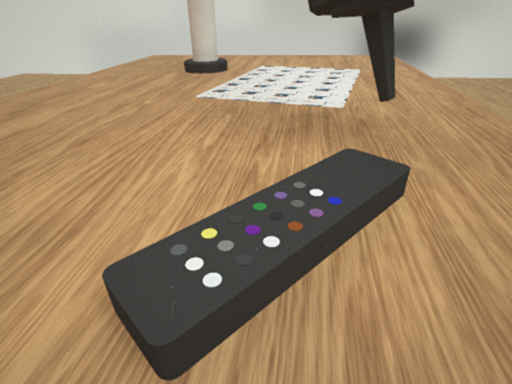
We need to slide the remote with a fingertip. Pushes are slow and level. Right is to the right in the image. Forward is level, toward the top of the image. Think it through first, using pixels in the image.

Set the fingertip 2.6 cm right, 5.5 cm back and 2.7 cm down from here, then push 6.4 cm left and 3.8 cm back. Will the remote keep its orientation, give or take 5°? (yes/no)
Center of mass: (291, 221)
Path: (444, 157) to (371, 185)
The line of the push goes through the center of mass.
That leaves almost no lever to turn it.
Answer: yes
